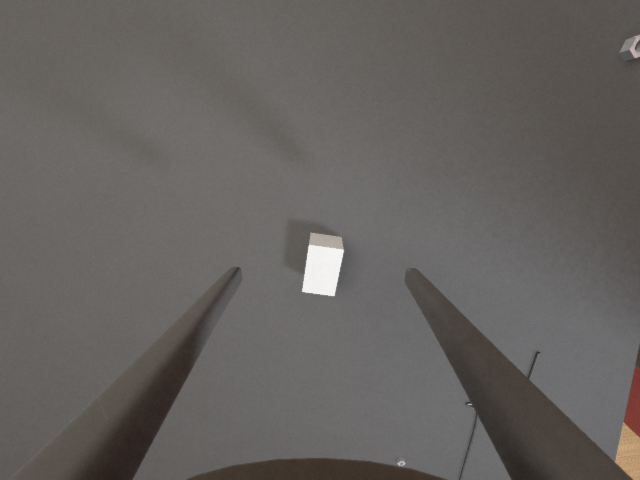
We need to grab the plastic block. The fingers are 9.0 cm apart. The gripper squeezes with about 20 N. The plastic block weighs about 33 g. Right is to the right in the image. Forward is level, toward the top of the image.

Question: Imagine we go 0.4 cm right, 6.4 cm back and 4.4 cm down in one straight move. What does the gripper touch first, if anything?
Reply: Nothing
